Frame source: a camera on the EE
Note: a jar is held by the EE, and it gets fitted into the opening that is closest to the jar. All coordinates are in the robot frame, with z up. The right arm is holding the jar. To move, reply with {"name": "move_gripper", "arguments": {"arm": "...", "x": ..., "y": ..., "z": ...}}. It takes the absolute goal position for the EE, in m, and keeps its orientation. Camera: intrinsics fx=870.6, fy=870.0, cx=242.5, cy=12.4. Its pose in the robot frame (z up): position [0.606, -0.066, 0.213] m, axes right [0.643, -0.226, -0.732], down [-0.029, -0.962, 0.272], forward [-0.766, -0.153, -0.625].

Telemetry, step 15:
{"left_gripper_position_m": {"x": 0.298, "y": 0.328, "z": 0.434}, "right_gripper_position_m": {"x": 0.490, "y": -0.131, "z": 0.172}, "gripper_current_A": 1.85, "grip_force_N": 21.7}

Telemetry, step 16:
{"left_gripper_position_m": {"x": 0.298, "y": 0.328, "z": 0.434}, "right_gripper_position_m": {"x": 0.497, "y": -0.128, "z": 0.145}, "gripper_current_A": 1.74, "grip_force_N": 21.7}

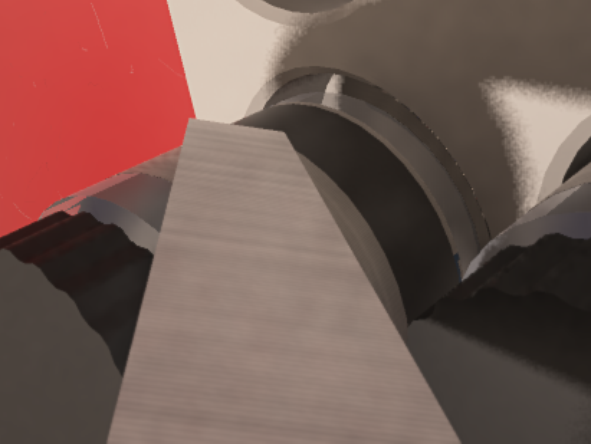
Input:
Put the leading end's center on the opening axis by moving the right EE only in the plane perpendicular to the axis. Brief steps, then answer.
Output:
Now at {"x": 0.497, "y": -0.128, "z": 0.145}
Move by {"x": -0.005, "y": -0.002, "z": 0.000}
x: 0.497 - 0.005 = 0.492
y: -0.128 - 0.002 = -0.130
z: 0.145 + 0.000 = 0.145
Final answer: {"name": "move_gripper", "arguments": {"arm": "right", "x": 0.492, "y": -0.130, "z": 0.145}}
